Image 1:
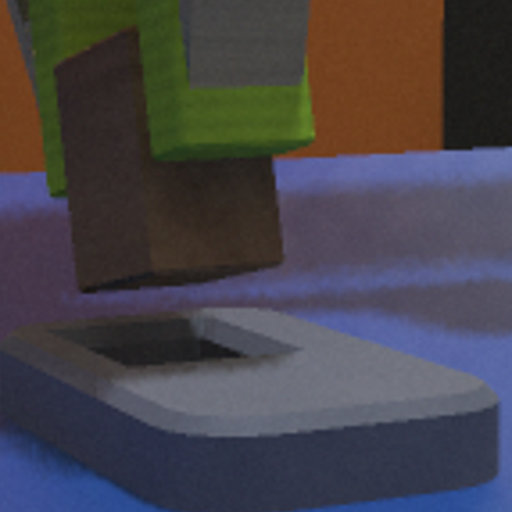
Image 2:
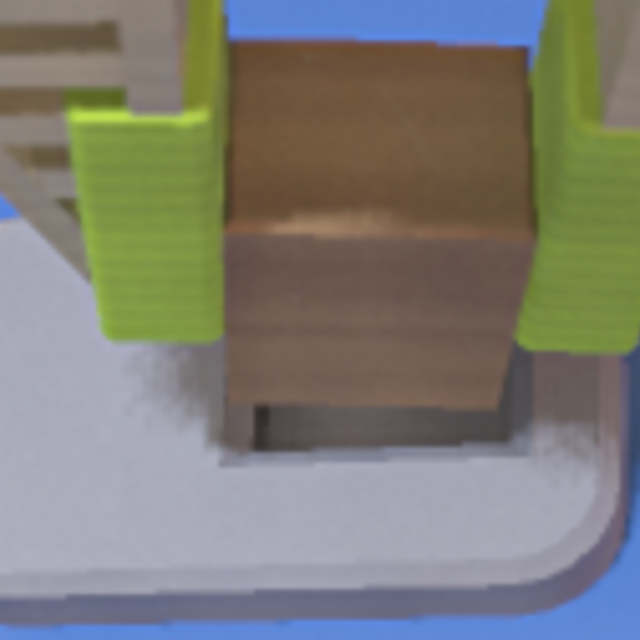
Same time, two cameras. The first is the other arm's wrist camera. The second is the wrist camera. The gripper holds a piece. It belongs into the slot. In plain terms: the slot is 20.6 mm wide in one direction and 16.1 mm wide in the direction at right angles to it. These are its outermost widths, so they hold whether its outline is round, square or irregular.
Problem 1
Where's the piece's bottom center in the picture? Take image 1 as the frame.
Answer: (178, 280)
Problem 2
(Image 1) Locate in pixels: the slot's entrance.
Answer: (172, 340)
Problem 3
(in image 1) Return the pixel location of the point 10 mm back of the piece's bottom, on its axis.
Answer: (168, 188)
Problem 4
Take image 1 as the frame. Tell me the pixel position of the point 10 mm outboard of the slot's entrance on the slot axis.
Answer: (170, 248)
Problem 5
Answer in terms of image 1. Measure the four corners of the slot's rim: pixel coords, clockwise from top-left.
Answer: (68, 331), (200, 320), (281, 349), (140, 362)
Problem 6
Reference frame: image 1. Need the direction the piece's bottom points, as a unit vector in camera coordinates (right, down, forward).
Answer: [0.11, 0.99, -0.07]
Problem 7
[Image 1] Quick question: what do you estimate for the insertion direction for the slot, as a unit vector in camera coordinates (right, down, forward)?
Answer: [0.01, 0.99, 0.14]
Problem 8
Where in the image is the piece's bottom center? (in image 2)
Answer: (363, 318)
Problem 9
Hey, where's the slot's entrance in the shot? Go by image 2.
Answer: (378, 346)
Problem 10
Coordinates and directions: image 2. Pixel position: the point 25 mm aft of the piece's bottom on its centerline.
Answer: (380, 138)
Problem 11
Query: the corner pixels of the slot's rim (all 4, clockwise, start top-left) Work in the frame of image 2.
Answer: (259, 265), (510, 252), (506, 433), (245, 442)
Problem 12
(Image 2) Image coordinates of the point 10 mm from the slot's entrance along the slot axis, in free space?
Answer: (354, 285)
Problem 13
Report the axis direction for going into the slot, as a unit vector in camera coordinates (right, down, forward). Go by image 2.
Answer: [0.17, 0.27, 0.95]
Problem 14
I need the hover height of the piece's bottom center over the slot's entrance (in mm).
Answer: 6.5 mm
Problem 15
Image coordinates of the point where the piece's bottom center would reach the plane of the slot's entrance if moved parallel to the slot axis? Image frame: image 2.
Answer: (378, 356)
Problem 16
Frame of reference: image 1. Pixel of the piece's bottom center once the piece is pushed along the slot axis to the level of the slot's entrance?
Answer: (179, 339)
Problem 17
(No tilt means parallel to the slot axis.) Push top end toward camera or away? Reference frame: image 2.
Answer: away
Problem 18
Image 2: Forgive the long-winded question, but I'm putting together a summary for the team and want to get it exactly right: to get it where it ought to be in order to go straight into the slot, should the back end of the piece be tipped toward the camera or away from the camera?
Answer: Away
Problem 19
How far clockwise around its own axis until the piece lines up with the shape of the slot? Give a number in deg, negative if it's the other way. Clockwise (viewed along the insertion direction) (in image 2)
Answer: 2.5
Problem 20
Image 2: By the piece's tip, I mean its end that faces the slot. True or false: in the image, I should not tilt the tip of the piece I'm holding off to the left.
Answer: True
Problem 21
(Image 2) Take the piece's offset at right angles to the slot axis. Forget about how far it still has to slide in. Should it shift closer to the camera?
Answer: No
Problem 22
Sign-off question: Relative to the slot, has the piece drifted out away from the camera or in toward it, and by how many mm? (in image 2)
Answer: In toward the camera, 0.8 mm
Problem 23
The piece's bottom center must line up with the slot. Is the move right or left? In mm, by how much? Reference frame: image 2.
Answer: right, 0.3 mm
